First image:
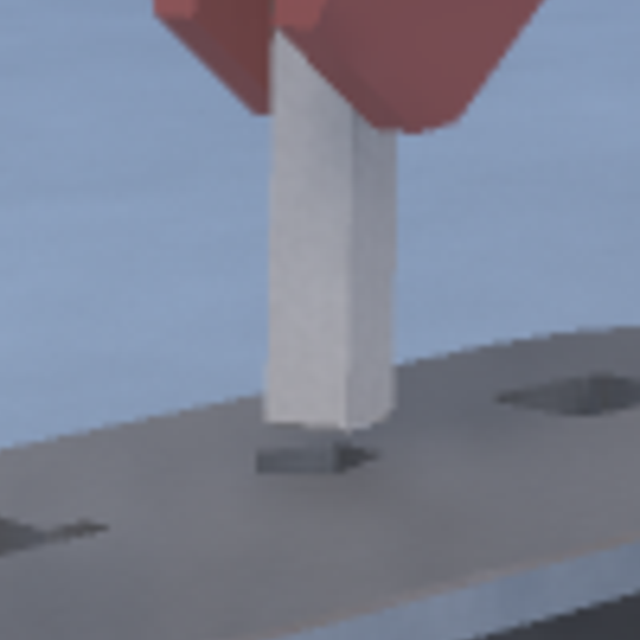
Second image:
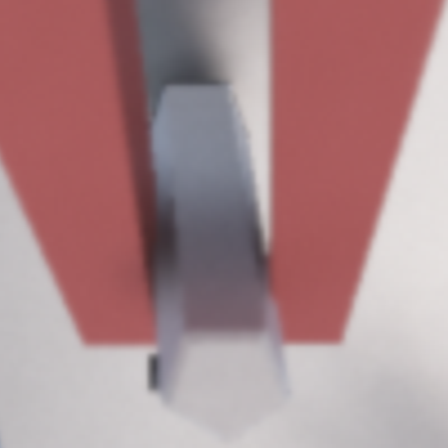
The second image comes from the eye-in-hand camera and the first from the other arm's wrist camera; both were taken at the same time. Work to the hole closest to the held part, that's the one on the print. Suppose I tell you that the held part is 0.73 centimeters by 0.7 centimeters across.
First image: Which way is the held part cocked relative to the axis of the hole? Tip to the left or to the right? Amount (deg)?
4.2 deg left
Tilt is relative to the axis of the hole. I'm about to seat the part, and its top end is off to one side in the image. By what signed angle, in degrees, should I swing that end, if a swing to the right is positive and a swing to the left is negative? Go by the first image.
-4.2°
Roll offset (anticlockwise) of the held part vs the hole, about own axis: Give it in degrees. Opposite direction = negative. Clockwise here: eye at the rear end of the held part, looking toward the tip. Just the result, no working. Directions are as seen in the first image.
0.0
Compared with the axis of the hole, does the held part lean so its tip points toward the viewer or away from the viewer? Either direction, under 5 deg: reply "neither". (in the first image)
neither
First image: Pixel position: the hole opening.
(313, 458)
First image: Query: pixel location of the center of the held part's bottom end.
(322, 420)
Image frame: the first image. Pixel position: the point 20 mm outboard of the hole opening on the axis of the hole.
(293, 103)
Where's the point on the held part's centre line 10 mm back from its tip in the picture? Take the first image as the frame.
(326, 243)
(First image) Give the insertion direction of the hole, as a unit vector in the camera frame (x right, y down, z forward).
[0.05, 0.99, 0.16]
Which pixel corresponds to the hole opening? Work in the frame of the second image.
(197, 122)
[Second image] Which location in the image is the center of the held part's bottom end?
(197, 124)
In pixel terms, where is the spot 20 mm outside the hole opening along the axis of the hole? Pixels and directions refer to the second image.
(191, 236)
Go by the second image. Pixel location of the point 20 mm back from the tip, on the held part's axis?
(208, 225)
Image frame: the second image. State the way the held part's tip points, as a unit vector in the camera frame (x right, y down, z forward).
[-0.08, -0.45, 0.89]
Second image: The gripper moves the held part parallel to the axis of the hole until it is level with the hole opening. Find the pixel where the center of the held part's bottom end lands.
(198, 113)
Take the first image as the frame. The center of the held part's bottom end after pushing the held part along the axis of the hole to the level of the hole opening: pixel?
(324, 456)
